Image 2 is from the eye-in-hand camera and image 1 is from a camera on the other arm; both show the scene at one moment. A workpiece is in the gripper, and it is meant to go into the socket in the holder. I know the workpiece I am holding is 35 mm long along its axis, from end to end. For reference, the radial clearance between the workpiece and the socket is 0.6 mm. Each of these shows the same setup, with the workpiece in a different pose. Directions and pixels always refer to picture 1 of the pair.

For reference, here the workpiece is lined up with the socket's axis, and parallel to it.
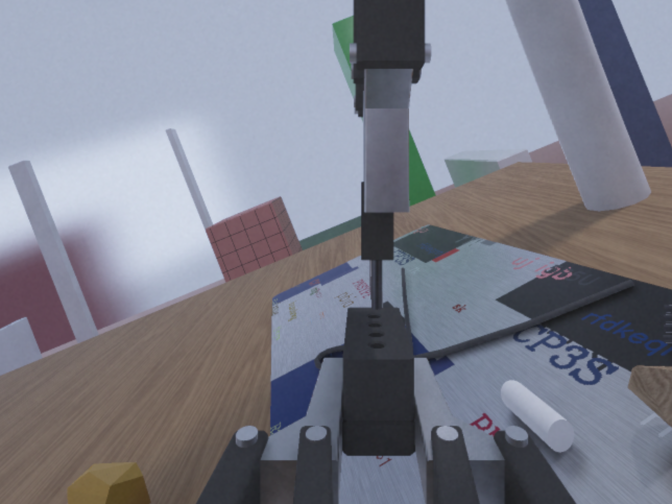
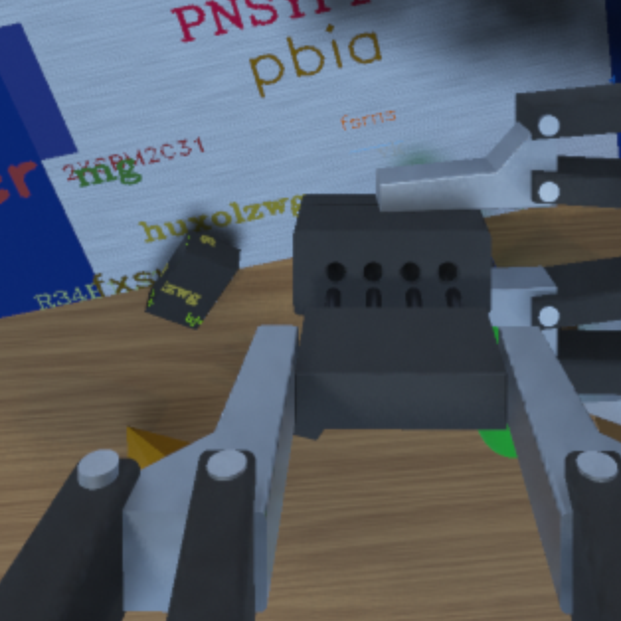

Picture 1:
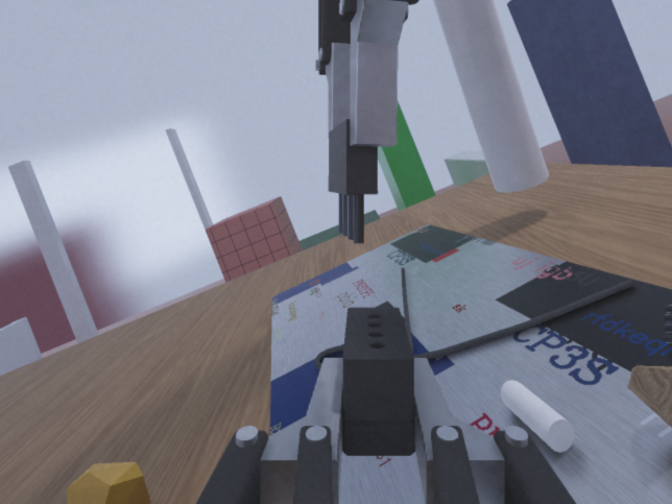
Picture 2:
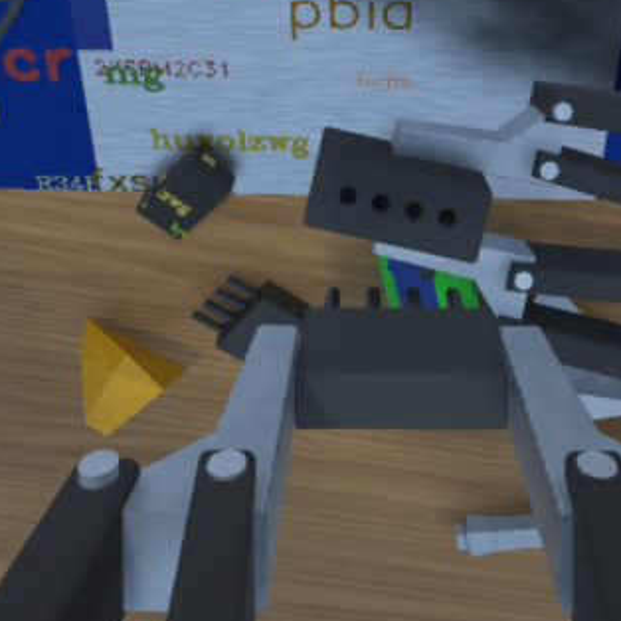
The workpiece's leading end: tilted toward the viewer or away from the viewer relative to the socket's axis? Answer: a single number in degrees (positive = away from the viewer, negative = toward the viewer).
0
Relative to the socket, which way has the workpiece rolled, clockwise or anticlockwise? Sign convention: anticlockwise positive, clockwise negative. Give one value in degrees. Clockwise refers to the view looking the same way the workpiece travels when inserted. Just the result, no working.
+13
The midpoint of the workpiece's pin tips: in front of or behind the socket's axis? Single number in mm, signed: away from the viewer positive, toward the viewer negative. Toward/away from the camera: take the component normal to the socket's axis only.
+0.2
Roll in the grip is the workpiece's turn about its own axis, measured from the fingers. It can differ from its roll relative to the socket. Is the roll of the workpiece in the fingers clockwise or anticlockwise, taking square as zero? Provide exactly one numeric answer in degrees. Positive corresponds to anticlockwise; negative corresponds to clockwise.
0
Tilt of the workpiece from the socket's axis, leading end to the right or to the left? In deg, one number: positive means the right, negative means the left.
0
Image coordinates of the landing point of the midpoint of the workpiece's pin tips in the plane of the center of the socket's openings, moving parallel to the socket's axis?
x=349, y=328
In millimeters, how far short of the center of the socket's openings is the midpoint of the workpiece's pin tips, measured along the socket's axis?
27.6 mm

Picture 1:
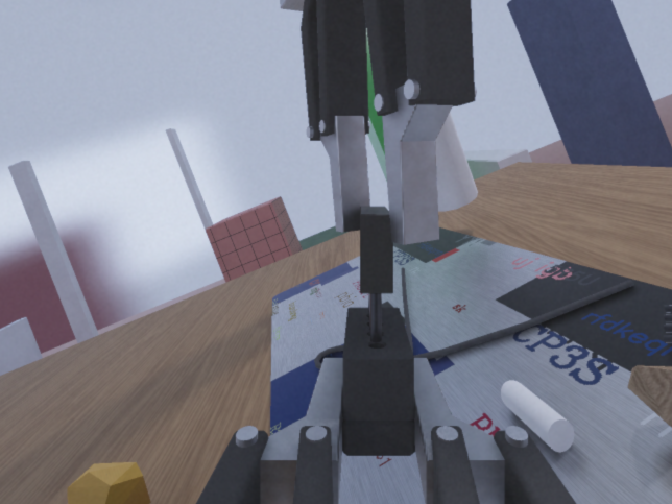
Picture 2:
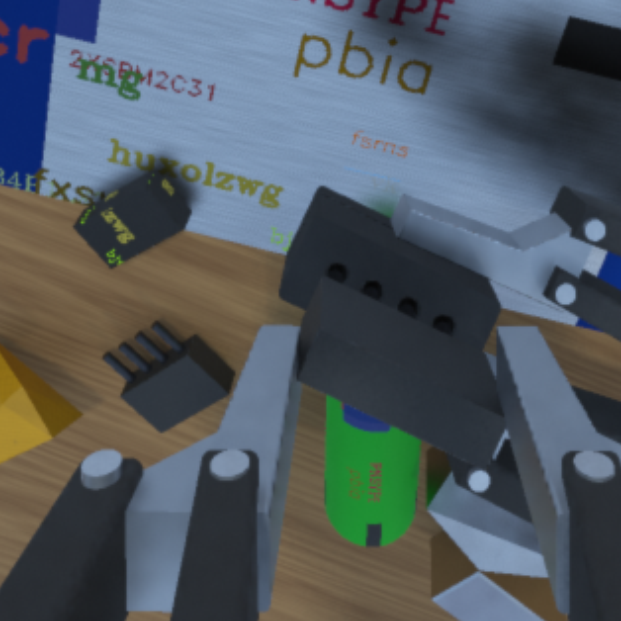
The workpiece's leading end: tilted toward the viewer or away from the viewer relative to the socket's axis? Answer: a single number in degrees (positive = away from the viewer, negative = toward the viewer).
0
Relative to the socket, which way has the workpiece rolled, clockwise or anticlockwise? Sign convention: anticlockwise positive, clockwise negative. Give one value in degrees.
0
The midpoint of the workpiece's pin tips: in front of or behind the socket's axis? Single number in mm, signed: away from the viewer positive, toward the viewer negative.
+0.3
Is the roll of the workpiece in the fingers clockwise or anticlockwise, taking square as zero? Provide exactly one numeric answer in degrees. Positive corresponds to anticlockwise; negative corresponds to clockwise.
-26
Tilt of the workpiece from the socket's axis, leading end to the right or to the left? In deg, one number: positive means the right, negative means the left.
0
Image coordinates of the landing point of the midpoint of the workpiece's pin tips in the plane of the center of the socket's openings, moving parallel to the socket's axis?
x=374, y=328
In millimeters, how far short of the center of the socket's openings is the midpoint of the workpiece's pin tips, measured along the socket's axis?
1.1 mm

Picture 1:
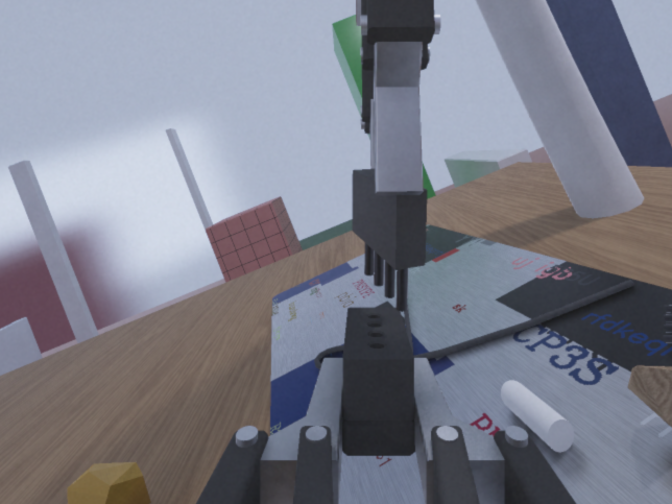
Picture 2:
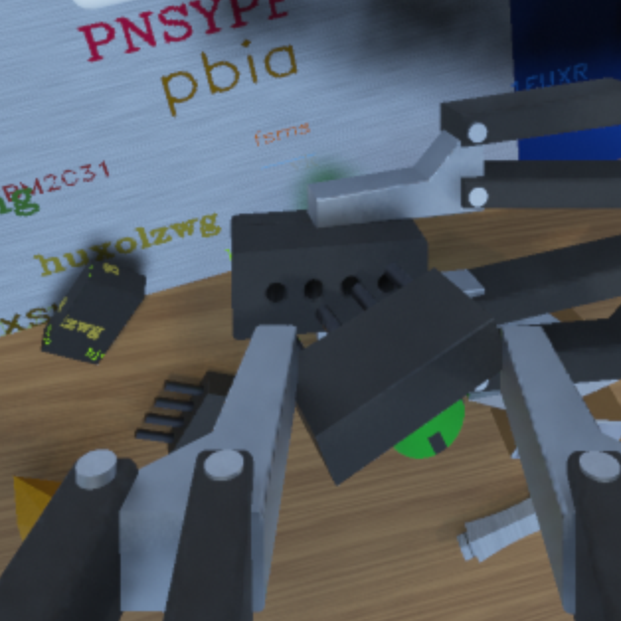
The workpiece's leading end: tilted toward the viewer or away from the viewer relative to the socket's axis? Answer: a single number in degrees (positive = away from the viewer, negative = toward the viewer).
+12
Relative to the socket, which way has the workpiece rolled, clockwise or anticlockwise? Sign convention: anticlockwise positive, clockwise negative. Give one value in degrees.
+21
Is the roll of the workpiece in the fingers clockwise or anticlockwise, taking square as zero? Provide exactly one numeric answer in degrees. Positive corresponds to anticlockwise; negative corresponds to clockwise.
+22
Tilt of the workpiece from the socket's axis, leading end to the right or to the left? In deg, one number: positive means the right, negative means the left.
-1
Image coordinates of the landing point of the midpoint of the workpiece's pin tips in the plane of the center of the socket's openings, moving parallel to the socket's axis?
x=384, y=328
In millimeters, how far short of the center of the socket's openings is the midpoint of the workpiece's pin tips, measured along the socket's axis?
11.6 mm

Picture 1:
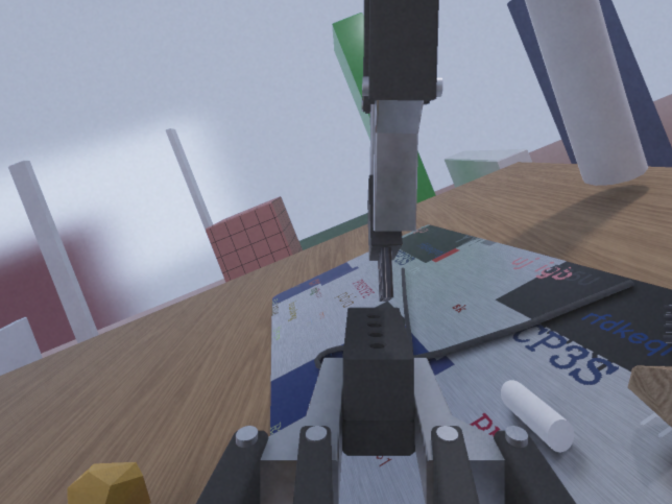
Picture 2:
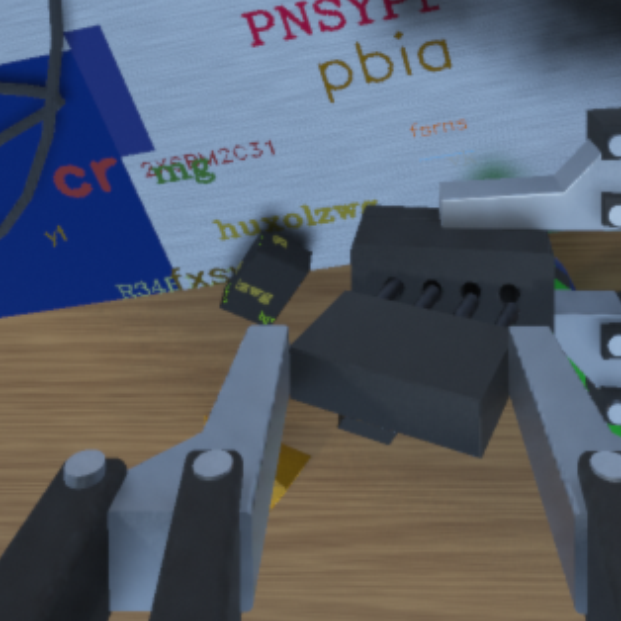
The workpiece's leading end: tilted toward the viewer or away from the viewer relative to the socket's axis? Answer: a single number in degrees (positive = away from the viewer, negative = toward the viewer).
-18
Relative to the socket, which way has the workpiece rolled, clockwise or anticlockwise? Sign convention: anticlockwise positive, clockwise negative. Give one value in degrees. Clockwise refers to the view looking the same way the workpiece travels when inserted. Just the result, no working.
0
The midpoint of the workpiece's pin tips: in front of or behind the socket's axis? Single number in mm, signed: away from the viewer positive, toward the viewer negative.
-0.2
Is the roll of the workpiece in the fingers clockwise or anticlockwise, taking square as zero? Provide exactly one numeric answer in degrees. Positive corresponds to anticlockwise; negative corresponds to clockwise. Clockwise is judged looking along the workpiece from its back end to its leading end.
0
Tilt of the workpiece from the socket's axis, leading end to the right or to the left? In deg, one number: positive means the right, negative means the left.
+2
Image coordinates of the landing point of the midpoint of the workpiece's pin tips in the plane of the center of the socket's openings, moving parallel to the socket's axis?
x=386, y=329
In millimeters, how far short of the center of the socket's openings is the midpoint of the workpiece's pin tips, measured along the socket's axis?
8.7 mm
